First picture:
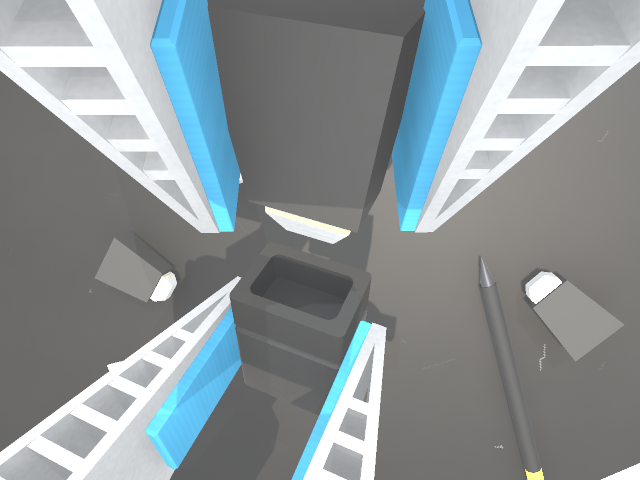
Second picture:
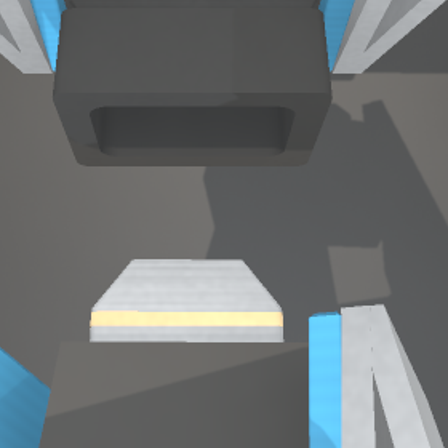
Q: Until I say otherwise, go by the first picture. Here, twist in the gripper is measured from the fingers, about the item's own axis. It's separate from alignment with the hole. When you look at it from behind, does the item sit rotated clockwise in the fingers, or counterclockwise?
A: clockwise

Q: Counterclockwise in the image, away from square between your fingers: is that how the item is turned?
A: No

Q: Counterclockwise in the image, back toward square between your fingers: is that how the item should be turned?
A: Yes

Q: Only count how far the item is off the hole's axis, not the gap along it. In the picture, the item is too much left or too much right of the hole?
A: Too much right

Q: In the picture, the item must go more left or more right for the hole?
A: More left

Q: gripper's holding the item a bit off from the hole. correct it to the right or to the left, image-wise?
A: to the left

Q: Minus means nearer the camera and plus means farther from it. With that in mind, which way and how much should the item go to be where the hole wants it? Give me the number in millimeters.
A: -4 mm

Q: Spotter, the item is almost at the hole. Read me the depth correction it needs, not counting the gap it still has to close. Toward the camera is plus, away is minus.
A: +4 mm

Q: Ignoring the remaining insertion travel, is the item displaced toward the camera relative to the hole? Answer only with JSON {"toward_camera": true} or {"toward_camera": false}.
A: {"toward_camera": false}
